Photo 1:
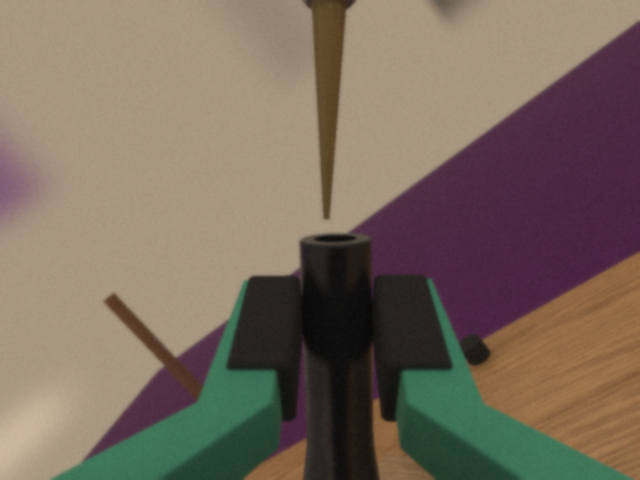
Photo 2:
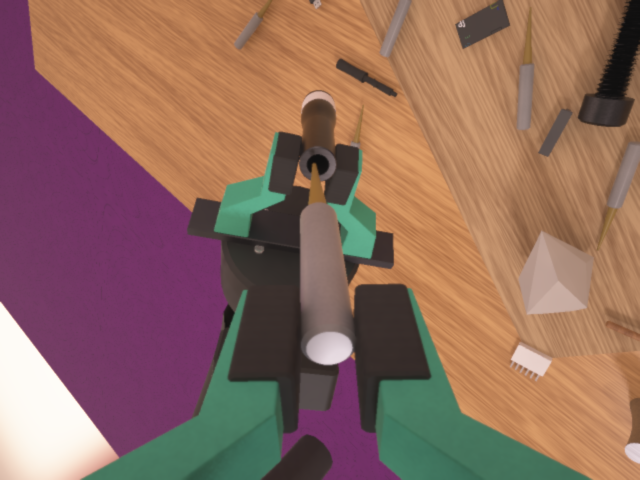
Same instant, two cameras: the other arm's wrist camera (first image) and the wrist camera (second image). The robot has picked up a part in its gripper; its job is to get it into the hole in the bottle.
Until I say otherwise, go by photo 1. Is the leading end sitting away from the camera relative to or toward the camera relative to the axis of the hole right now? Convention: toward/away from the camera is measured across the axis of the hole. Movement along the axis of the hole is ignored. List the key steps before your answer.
Photo 1: leading end at (326, 219), hole at (335, 238)
Photo 2: leading end at (314, 165), hole at (317, 165)
Let g be the gap along the axis, d the offset away from photo 1's camera, and s the offset to the right in photo 1
s ≈ -1.6 mm
In photo 1 it looks 3.9 mm out along the axis: 0.98 g + 0.17 d = 3.9
In photo 2 it looks 0.1 mm out along the axis: 0.38 g - 0.91 d + 0.18 s = 0.1
Solving: g = 3.8 mm, d = 1.2 mm
So: Away
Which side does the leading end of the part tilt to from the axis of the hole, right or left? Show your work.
Leading end at (326, 219)
30 mm back along its center line: (328, 59)
If it were straight, that would be at (321, 59)
The difference has a component of 6.6 px right
At about 5.35 px/mm, that's 6.6 / 5.35 = 1.2 mm
Its rear end leans asin(1.2 / 30) = 2° that way, so its leading end points left
So: Left
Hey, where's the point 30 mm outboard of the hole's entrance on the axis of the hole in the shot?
(331, 78)
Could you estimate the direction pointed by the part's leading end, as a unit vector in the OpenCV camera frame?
[-0.01, 0.99, 0.16]
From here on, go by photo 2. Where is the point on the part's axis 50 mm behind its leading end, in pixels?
(320, 235)
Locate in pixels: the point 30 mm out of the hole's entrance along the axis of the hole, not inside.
(317, 201)
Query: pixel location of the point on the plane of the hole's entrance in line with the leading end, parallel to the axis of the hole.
(314, 161)
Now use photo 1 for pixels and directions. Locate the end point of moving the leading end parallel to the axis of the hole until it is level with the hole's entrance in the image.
(326, 237)
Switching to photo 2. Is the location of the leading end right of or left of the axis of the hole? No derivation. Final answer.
Left
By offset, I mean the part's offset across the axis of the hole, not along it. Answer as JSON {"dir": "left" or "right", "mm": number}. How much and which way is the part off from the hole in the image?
{"dir": "left", "mm": 1.4}
